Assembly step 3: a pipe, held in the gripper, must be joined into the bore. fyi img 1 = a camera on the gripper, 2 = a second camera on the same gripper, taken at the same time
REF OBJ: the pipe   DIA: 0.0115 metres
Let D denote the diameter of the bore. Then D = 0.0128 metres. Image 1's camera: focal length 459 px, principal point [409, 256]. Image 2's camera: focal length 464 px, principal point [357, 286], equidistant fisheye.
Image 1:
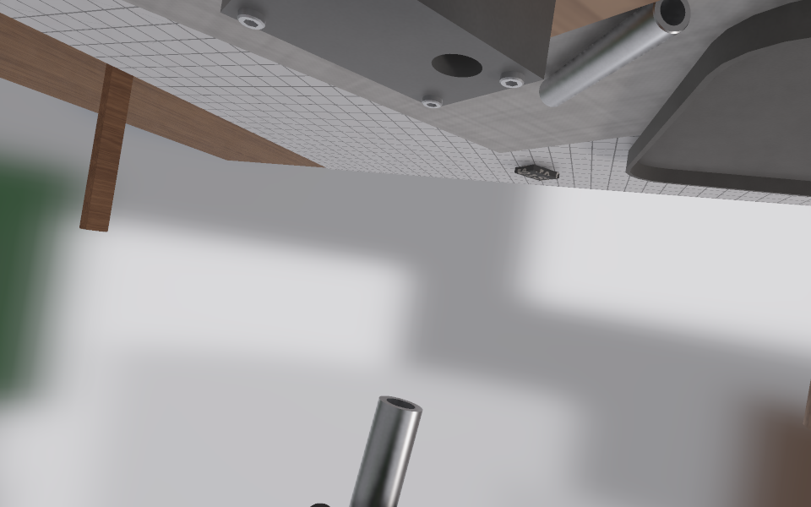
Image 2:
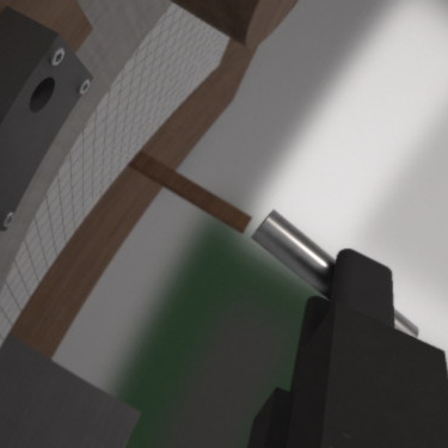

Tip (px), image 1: [400, 403]
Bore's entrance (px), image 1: [456, 66]
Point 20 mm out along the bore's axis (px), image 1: [444, 145]
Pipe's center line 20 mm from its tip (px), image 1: [379, 483]
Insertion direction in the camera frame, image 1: [0.15, -0.99, 0.02]
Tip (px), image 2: [262, 223]
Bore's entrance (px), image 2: [42, 95]
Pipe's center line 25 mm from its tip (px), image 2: [323, 272]
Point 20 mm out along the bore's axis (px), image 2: [87, 121]
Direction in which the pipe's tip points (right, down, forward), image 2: [-0.74, -0.60, -0.29]
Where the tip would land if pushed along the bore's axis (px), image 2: [46, 94]
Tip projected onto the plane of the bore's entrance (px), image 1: [451, 70]

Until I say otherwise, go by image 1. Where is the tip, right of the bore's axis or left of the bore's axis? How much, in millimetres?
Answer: Left, 1 mm

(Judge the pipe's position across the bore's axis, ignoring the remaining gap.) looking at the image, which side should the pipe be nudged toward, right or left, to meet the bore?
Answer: right

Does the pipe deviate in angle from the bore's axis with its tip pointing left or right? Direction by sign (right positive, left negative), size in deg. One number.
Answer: 7

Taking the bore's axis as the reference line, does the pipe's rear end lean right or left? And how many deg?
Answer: Left, 7°

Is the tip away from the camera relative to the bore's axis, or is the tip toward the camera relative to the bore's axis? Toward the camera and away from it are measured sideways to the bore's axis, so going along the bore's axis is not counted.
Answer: Away

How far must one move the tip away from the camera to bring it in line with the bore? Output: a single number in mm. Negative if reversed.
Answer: -3

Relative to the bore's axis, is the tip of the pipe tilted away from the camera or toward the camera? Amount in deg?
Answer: Away, 4°

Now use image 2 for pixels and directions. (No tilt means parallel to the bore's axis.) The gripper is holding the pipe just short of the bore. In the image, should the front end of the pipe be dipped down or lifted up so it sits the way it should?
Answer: down

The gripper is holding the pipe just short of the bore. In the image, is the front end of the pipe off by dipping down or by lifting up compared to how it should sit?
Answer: up

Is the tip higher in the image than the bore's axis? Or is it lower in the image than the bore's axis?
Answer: Higher

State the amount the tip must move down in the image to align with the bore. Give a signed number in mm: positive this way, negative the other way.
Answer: 1
